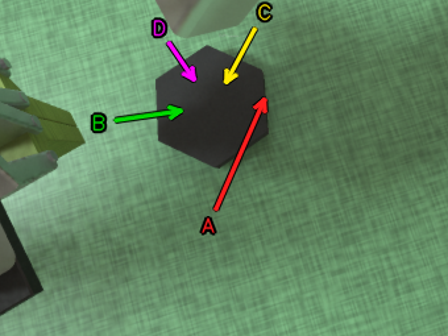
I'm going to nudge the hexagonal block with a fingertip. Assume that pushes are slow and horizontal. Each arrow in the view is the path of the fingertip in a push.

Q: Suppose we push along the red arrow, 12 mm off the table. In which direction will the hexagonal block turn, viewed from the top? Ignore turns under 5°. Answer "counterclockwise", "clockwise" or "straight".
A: counterclockwise
